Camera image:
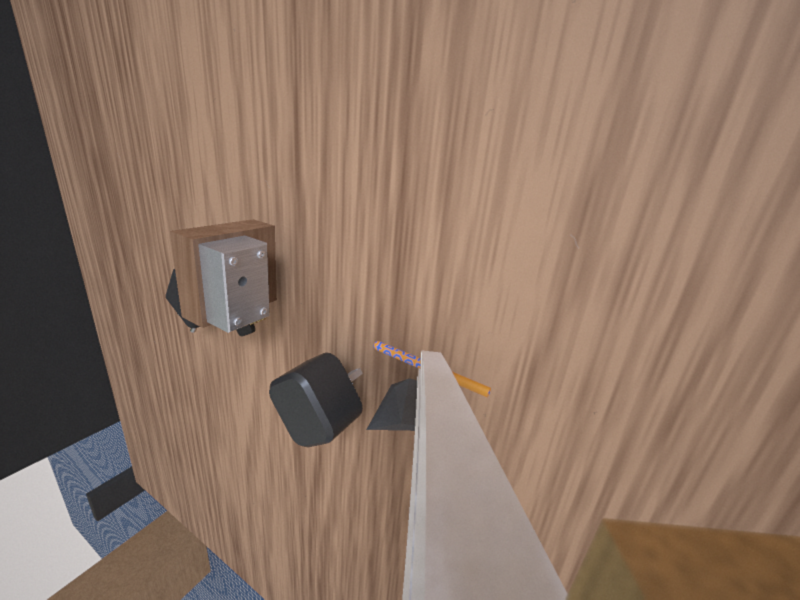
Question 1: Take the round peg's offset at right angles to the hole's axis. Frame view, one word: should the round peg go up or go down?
up

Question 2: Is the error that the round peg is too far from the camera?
Yes

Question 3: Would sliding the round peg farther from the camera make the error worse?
Yes
